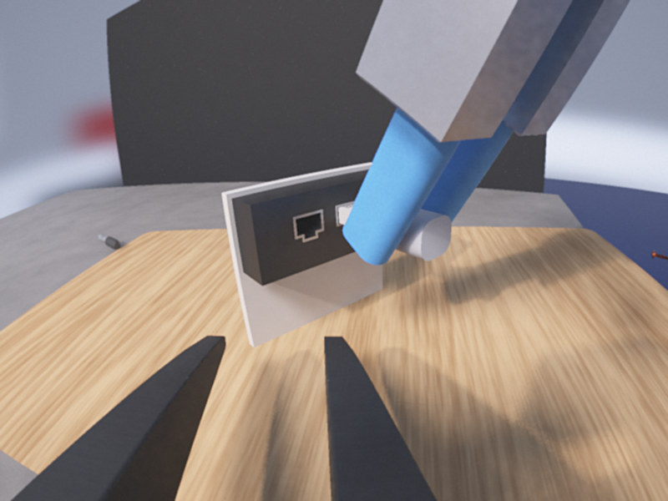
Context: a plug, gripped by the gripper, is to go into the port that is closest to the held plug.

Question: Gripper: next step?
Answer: It's lined up and straight, so guide it straight in.
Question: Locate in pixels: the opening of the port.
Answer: (349, 212)
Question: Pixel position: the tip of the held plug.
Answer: (349, 212)
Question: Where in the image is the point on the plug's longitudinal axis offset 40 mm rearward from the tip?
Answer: (422, 233)
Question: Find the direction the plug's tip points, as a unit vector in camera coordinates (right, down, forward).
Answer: [-0.63, -0.27, 0.73]
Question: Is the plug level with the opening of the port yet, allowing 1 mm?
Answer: Yes
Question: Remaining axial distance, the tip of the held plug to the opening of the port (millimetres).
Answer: 0.2 mm
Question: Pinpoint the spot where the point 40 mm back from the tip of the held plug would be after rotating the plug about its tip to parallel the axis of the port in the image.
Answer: (422, 233)
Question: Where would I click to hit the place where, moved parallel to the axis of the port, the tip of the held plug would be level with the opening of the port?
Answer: (348, 212)
